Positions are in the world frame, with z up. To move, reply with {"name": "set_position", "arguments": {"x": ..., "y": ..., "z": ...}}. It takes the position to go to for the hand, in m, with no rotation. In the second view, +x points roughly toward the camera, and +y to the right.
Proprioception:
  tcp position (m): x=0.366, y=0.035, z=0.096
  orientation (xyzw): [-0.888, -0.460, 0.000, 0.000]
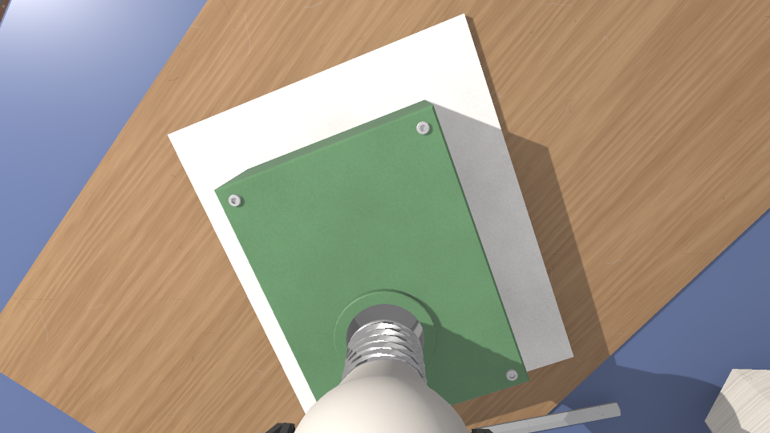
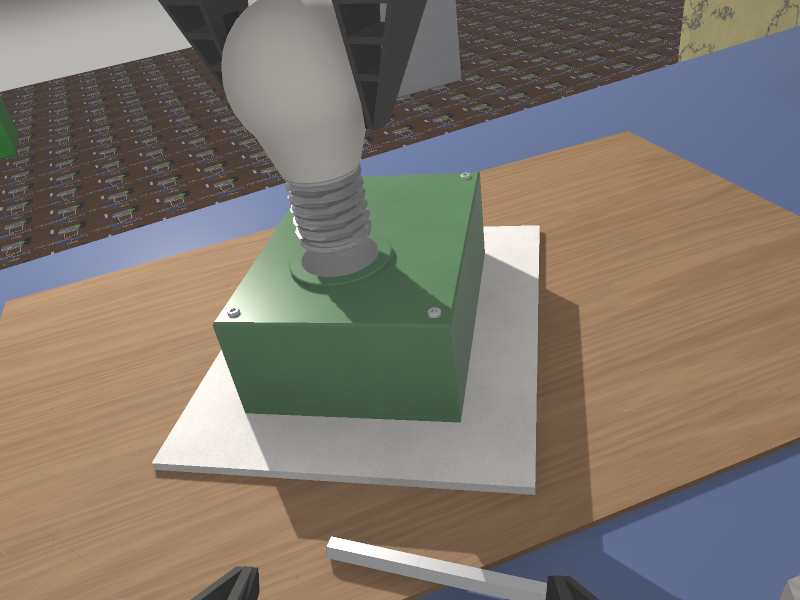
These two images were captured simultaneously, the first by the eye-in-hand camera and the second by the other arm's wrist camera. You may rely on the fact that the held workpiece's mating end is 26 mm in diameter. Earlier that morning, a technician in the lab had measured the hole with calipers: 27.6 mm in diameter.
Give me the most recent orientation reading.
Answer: [-0.888, -0.460, 0.000, 0.000]

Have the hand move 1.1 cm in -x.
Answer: {"name": "set_position", "arguments": {"x": 0.355, "y": 0.035, "z": 0.096}}
